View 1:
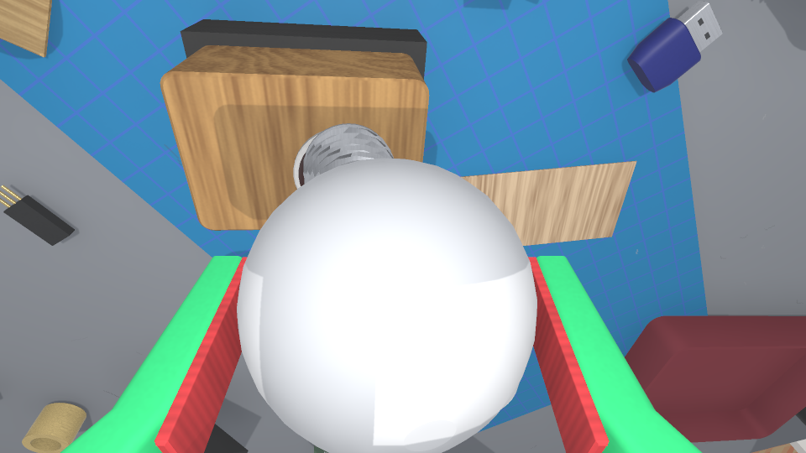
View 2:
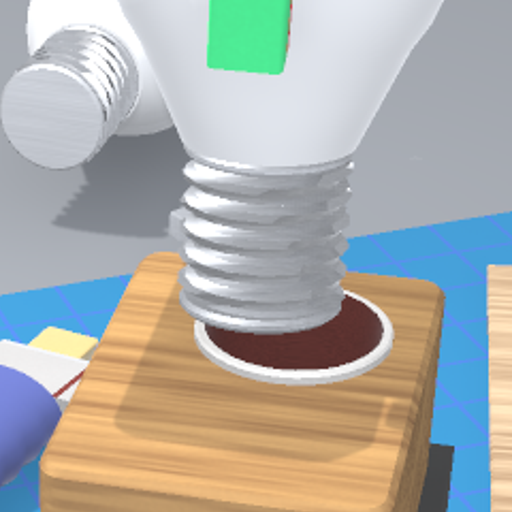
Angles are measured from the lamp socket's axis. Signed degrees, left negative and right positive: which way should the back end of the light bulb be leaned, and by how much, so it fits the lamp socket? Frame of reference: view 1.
-8°
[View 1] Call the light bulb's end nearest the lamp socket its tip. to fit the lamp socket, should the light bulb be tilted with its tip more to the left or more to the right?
right
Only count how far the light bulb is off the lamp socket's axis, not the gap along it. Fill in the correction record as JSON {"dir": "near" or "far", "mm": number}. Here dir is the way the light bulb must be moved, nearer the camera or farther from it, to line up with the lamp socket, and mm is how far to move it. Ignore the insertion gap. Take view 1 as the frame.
{"dir": "far", "mm": 6}
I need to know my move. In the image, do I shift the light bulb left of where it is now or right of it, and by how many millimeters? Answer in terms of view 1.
Left of it, 1 mm
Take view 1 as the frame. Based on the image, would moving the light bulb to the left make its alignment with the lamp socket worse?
No
